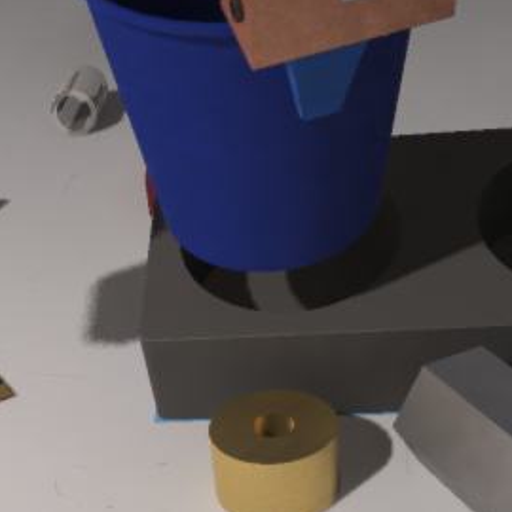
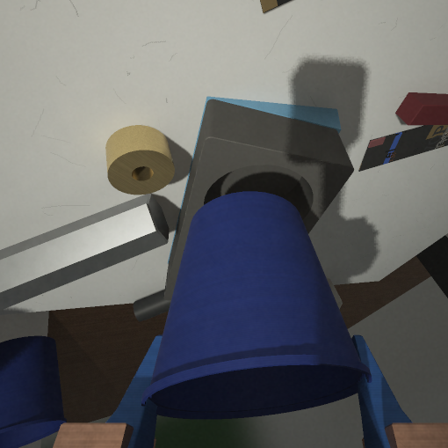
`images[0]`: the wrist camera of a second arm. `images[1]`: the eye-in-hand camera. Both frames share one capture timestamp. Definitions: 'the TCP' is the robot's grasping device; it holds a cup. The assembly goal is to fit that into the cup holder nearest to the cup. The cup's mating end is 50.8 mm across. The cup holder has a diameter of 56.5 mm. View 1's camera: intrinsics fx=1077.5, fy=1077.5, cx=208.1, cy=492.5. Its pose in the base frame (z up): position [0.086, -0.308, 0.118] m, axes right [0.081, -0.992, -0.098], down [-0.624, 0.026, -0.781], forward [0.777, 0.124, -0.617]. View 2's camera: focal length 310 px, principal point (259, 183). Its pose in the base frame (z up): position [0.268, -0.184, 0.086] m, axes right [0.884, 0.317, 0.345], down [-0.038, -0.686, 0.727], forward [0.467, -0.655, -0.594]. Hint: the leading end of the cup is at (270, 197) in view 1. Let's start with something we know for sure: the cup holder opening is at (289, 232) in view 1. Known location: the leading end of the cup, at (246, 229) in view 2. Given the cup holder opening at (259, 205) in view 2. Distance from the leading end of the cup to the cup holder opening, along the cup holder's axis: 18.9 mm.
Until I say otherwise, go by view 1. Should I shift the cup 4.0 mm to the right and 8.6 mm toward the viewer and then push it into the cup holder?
No. That move goes the wrong way. Move the cup 4.0 mm to the right and 8.6 mm away from the viewer. Then slide it straight in.
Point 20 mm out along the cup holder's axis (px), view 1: (285, 168)
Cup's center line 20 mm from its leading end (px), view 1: (264, 124)
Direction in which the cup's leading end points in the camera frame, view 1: [0.11, 0.58, 0.81]
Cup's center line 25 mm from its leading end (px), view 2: (250, 279)
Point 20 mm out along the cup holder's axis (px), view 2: (262, 237)
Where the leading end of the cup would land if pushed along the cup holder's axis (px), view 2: (244, 198)
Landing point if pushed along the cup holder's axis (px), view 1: (276, 257)
